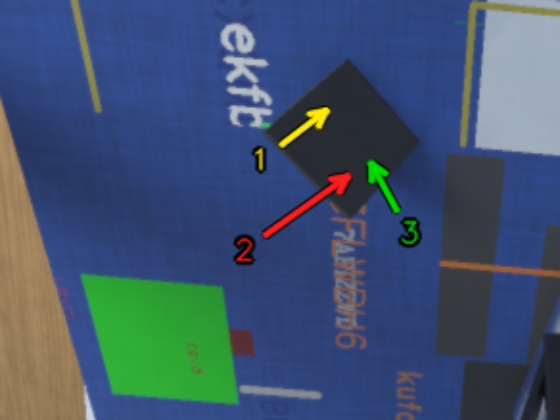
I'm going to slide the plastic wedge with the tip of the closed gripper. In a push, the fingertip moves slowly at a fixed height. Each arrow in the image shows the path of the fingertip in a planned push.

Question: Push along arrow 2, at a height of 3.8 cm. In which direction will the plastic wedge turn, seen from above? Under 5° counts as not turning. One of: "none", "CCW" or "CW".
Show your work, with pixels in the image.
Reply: The push goes from [265, 234] to [347, 176].
In the image, it goes mostly right.
The center of mass is at [344, 137]. Projected to the push's height, it's at [332, 155].
The push's line passes below the center of mass.
Pushing right, below the center of mass, turns it counterclockwise.
Answer: CCW
